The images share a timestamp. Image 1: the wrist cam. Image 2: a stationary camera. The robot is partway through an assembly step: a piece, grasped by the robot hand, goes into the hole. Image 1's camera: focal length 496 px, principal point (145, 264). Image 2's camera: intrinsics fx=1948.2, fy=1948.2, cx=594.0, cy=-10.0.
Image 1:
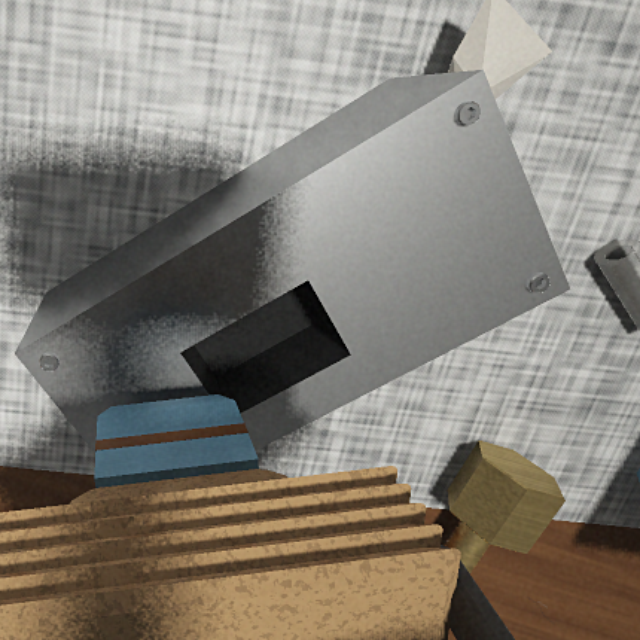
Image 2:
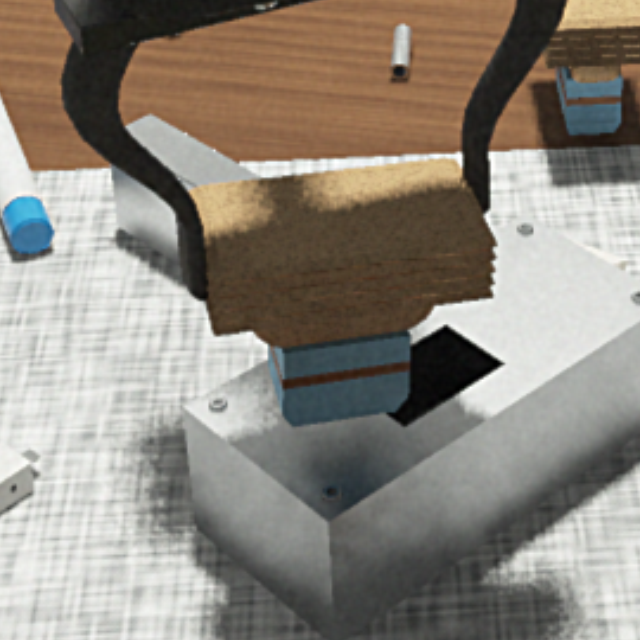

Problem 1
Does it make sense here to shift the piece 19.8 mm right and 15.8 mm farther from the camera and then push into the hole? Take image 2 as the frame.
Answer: No. Swing the piece's rear end 3° left, pivoting on its tip. Turn it 27° counterclockwise, as seen from its rear end. Then make that move, and guide it straight in.
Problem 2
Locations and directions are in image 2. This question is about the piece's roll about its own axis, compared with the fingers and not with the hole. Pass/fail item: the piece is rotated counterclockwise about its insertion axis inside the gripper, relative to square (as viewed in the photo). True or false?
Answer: False
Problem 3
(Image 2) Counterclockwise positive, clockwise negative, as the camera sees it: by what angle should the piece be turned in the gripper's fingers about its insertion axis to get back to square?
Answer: 11°
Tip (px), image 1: (167, 428)
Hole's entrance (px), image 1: (265, 353)
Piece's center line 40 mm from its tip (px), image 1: (197, 616)
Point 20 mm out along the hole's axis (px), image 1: (291, 408)
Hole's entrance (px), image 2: (426, 373)
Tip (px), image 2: (337, 399)
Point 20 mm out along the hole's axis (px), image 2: (424, 303)
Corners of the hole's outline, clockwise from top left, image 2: (344, 384), (446, 323), (506, 363), (404, 427)
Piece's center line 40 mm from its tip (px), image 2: (341, 249)
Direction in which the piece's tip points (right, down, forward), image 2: [-0.08, 0.88, 0.47]
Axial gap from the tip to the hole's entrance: 7.6 mm
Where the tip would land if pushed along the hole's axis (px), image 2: (338, 425)
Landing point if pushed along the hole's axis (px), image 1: (165, 407)
